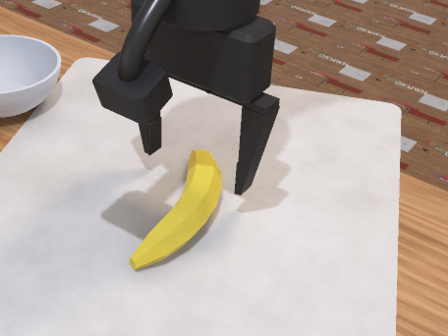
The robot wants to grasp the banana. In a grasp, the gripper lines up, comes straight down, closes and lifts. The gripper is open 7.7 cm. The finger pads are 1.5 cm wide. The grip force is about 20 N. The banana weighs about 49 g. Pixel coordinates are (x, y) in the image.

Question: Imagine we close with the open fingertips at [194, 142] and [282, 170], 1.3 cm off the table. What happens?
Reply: A finger catches its edge, and pushes it aside.
